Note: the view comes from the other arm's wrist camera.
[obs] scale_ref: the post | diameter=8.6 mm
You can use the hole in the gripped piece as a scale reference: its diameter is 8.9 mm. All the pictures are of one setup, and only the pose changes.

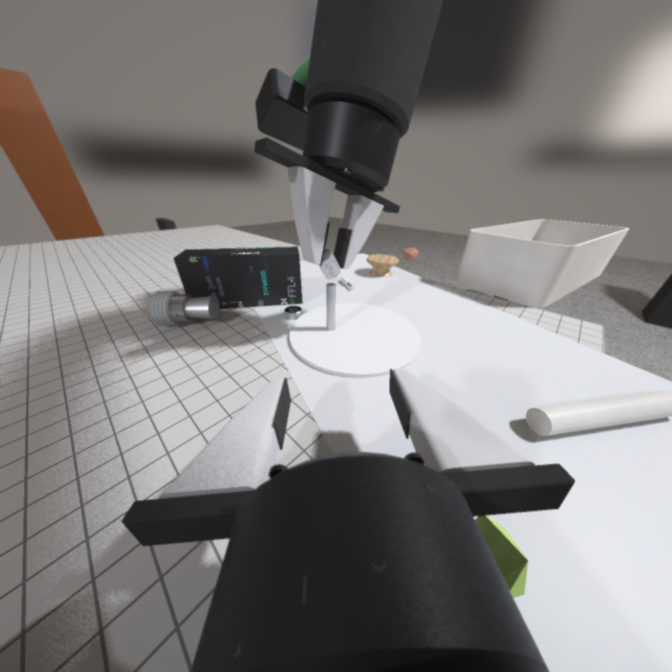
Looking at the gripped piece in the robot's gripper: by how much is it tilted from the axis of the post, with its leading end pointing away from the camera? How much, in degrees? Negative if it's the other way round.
25.7
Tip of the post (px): x=331, y=284

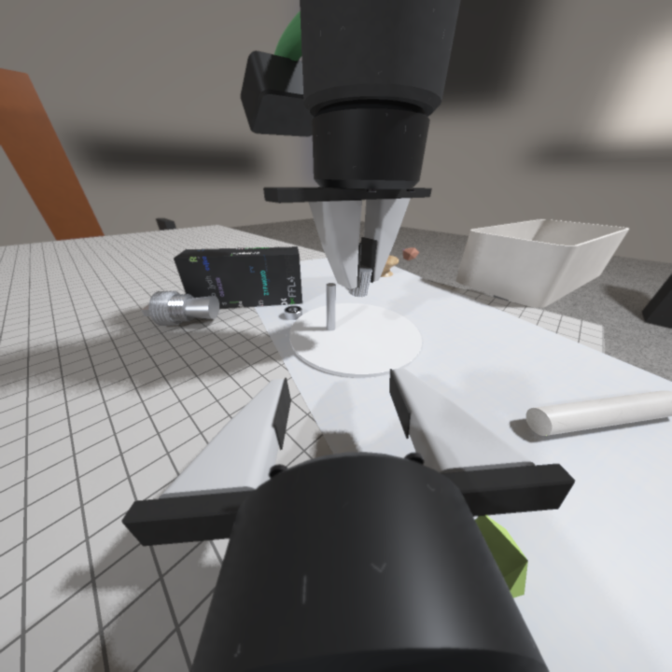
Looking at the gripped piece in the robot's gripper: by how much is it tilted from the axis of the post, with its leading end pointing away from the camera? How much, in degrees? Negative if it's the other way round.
2.6
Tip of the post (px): x=331, y=284

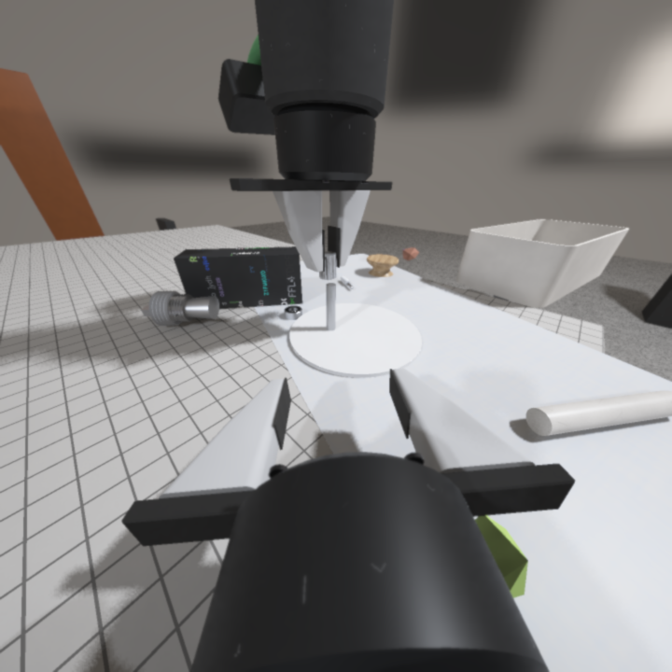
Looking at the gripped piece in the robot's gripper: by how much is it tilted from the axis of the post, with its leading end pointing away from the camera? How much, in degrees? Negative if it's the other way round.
2.2
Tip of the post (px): x=331, y=284

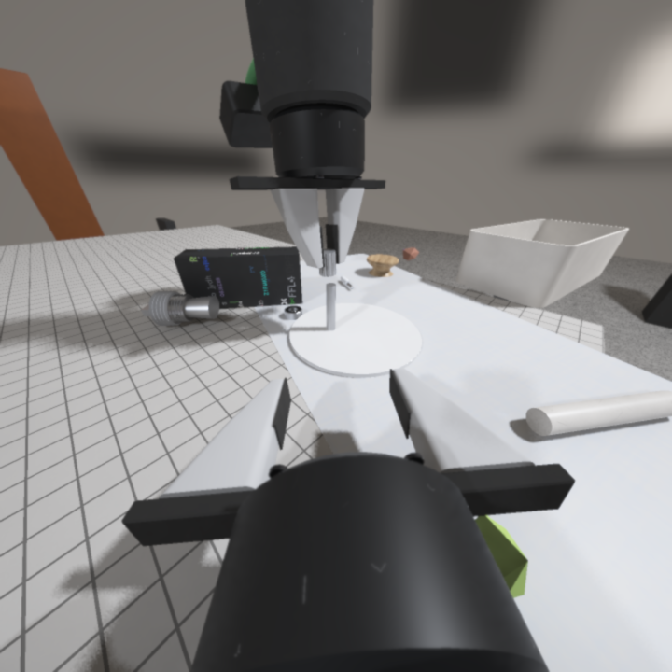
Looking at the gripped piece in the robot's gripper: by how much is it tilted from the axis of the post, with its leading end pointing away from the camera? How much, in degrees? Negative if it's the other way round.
2.5
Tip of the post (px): x=331, y=284

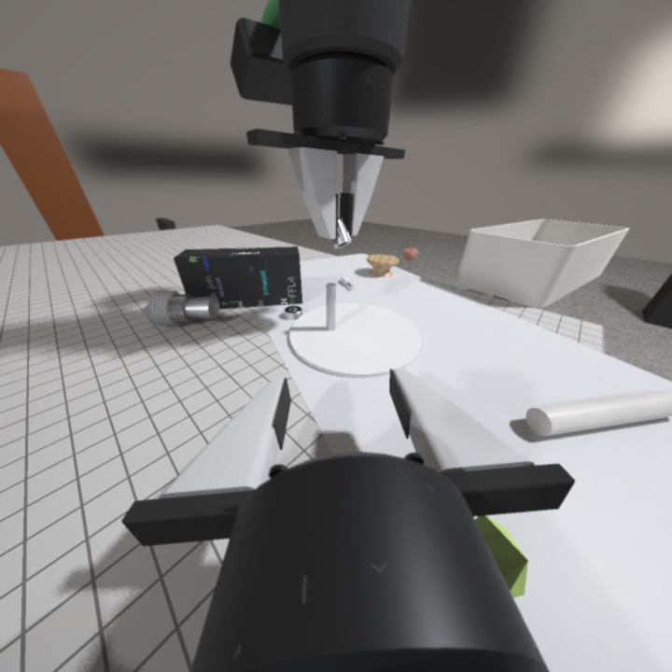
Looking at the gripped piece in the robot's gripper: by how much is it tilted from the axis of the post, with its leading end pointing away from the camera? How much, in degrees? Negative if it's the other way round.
-27.0
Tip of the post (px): x=331, y=284

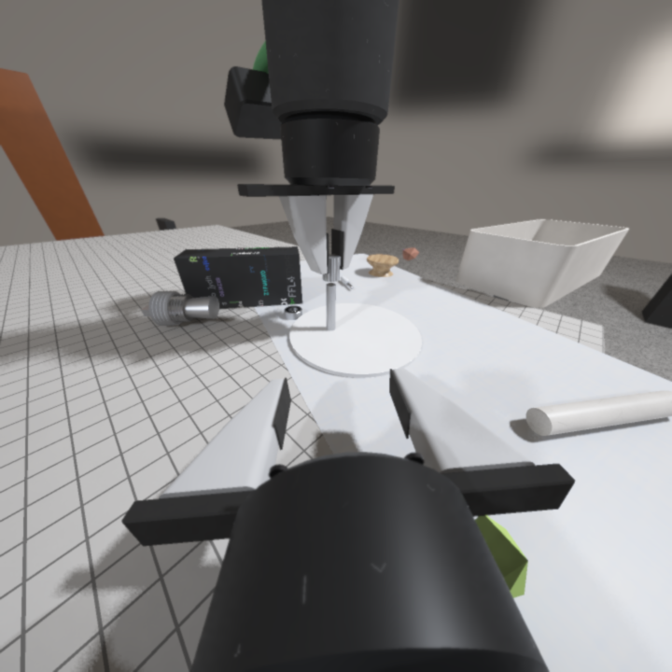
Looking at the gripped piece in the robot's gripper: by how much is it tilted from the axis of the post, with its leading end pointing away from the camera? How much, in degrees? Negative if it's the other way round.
0.0
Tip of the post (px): x=331, y=284

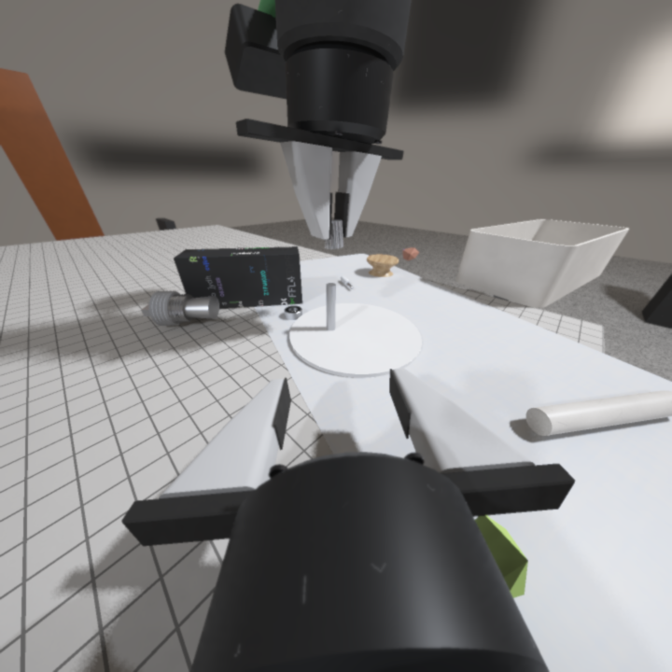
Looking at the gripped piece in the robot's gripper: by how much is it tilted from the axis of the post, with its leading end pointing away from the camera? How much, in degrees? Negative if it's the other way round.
-0.4
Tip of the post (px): x=331, y=284

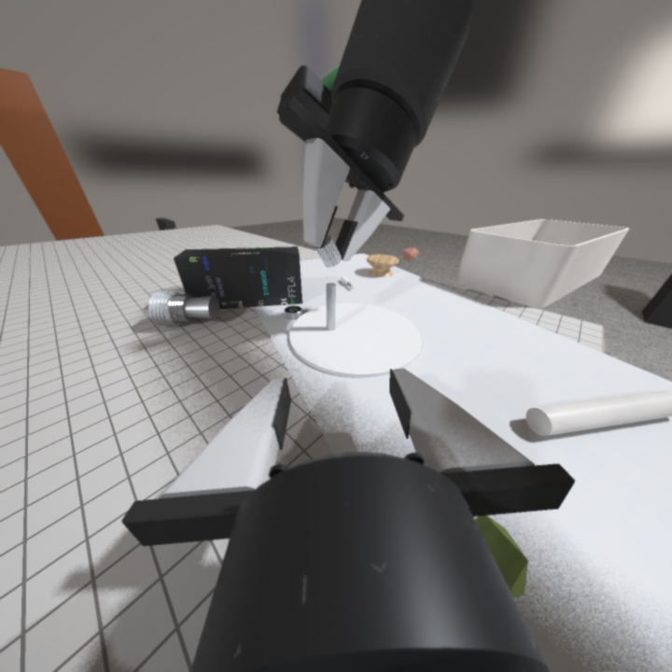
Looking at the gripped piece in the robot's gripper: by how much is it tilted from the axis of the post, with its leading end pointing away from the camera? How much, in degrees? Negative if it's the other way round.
22.0
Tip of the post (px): x=331, y=284
